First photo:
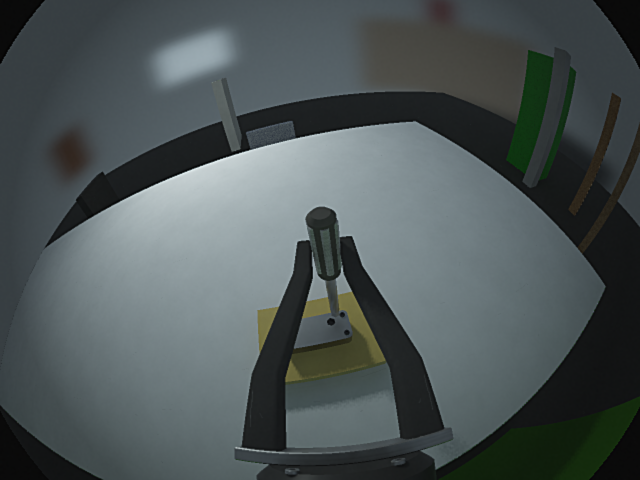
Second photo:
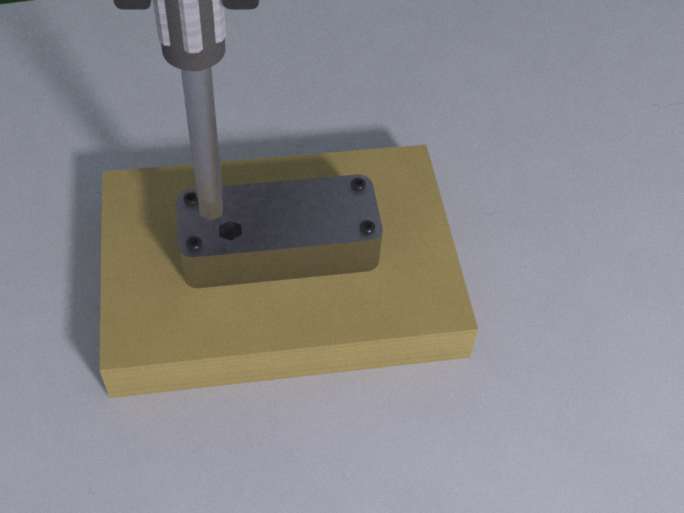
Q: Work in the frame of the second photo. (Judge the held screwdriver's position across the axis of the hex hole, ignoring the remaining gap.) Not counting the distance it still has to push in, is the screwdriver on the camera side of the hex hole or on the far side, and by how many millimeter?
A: On the camera side, 2 mm.

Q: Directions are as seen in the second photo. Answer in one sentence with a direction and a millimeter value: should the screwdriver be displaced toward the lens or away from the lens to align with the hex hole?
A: It should be displaced 2 mm away from the lens.

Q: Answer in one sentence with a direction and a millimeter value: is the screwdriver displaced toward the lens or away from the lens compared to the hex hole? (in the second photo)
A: It is displaced 2 mm toward the lens.

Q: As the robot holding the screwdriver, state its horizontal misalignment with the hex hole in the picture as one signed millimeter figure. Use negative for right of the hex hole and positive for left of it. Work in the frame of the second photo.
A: +6 mm

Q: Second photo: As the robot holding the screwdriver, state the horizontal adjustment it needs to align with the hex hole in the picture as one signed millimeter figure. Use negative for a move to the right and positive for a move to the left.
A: -6 mm

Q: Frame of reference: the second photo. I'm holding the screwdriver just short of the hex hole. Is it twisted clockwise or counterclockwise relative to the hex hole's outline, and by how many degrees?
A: Clockwise, 7 degrees.
